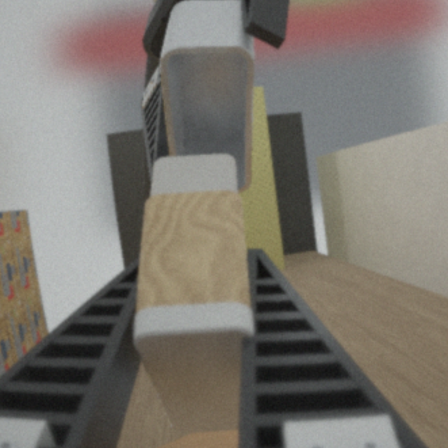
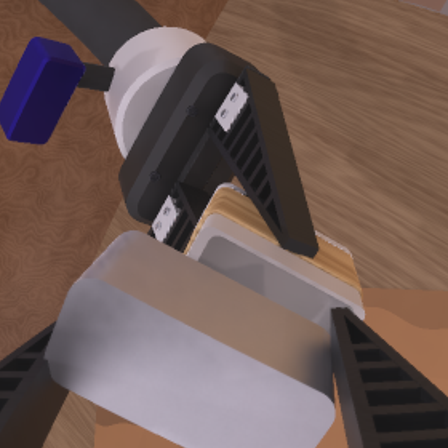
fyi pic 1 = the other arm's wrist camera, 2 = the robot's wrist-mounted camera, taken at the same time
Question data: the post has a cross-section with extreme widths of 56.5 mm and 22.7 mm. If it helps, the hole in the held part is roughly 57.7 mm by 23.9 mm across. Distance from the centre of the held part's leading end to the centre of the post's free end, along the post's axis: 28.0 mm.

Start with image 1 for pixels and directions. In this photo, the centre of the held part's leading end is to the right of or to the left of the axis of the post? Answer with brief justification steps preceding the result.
Leading end at (209, 129), post at (201, 225)
Gap along the axis ≈ 28.0 mm
Pushed straight on, it lands at (209, 188)
Its miss has a component of 8.0 px to the right
Scale that way ≈ 3.34 px/mm
Offset = 8.0 / 3.34 = 2.4 mm
Answer: right
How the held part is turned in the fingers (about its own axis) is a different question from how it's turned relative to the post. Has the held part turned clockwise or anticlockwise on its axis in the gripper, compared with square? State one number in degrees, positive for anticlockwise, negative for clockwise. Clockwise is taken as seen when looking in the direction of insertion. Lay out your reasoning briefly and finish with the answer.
Across its leading end, its midline runs from (166, 130) to (252, 128)
Square in the fingers, that would run from (170, 112) to (246, 144)
So it's rolled about 30° clockwise
Answer: -30
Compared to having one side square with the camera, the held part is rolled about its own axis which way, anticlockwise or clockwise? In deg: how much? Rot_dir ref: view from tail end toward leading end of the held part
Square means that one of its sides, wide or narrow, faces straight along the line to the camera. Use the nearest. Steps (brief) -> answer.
Across its leading end, its midline runs from (166, 130) to (252, 128)
Square to the camera, that would run from (166, 127) to (252, 130)
So it's rolled about 4° clockwise
Answer: 4° clockwise
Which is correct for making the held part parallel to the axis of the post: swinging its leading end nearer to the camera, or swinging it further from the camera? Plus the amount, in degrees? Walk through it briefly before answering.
Leading end at (209, 129)
30 mm back along its center line: (212, 78)
If it were straight, that would be at (210, 80)
The difference has a component of 2.5 px nearer to the camera
At about 2.28 px/mm, that's 2.5 / 2.28 = 1.1 mm
Its tail end leans asin(1.1 / 30) = 2° that way, so its leading end points further from the camera
Answer: 2° nearer
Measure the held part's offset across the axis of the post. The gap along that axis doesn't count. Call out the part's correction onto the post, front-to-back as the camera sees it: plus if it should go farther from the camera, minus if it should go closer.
+15.9 mm
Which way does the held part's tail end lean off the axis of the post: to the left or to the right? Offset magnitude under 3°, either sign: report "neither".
neither
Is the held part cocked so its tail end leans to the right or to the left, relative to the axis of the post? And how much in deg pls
1° right
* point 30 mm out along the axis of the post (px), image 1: (201, 162)
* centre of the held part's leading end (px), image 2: (208, 324)
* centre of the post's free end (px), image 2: (270, 298)
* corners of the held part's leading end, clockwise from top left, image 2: (123, 221), (340, 336), (287, 414), (84, 312)
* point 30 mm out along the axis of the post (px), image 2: (268, 344)
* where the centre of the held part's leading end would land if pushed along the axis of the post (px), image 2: (219, 284)
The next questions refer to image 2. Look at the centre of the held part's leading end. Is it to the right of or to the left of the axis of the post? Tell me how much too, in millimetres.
16.0 mm left
